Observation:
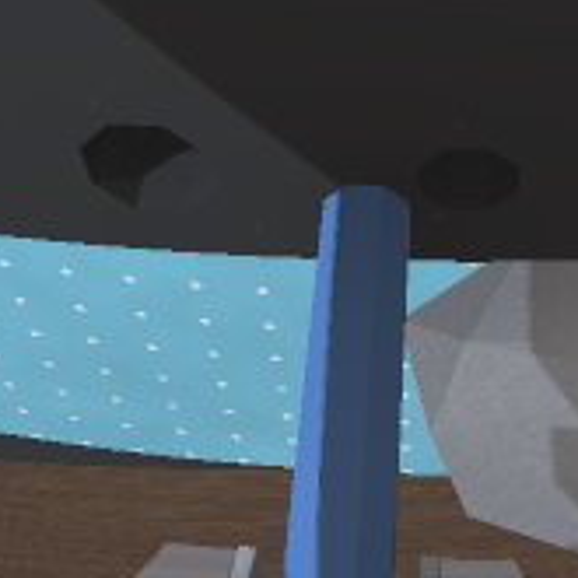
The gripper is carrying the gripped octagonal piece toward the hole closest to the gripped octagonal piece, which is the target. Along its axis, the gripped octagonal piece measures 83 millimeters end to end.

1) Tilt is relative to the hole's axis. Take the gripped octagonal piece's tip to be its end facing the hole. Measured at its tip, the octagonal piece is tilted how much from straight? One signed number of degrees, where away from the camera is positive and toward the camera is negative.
+2°

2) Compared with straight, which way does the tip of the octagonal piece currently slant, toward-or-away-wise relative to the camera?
Away from the camera

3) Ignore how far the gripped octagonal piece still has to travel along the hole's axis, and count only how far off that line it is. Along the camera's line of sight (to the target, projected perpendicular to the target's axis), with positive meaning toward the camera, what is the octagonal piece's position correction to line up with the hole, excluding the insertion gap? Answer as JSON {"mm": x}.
{"mm": 5.8}

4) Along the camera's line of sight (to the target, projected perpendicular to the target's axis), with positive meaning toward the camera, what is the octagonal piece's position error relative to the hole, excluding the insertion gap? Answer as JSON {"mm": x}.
{"mm": -5.8}

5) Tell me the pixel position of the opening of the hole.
[468, 179]

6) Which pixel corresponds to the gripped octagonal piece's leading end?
[367, 208]

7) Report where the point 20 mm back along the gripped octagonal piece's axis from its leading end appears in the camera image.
[356, 354]

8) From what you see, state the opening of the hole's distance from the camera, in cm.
13.5 cm

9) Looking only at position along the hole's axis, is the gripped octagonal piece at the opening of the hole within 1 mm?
Yes

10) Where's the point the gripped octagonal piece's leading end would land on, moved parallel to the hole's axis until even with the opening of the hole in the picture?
[368, 206]
